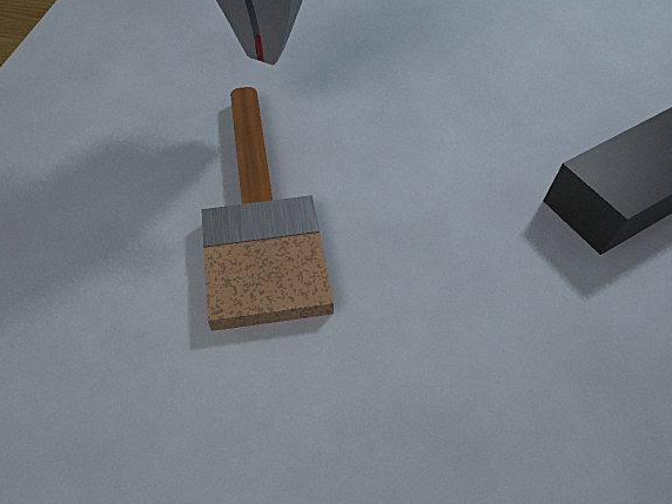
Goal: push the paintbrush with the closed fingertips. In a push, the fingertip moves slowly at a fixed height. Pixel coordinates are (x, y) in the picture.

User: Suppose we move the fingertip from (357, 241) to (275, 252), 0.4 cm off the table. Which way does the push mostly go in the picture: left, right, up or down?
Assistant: left

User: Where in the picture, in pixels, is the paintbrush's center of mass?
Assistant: (259, 218)

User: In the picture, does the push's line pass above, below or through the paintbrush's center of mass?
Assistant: Below it

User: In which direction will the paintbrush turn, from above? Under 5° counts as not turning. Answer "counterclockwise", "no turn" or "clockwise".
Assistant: clockwise
